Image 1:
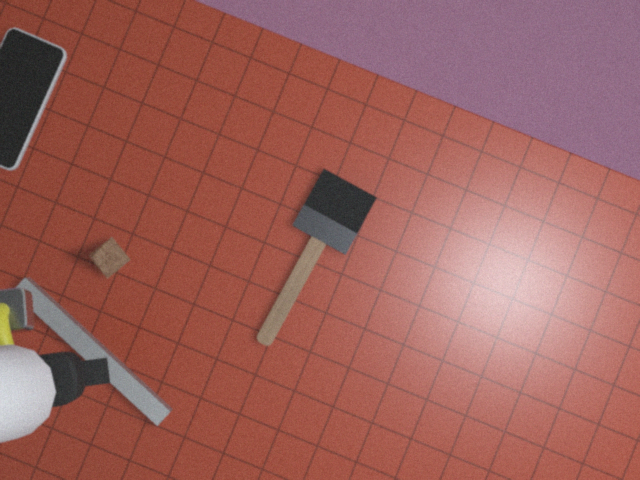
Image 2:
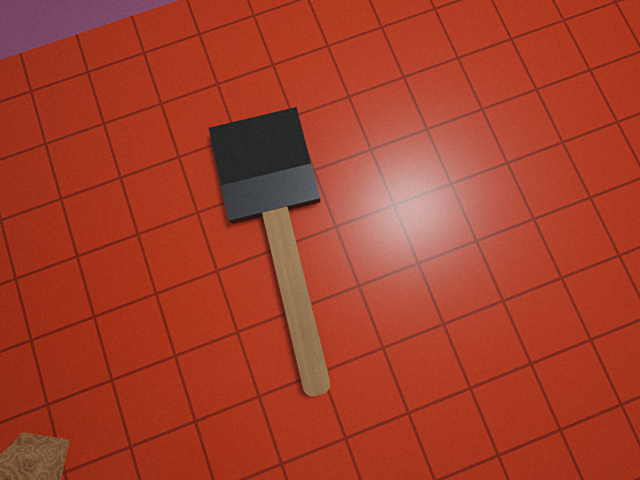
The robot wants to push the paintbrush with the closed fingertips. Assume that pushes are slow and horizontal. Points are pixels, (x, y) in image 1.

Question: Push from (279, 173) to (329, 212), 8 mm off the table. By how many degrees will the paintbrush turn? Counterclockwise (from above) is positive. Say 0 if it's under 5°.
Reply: -16
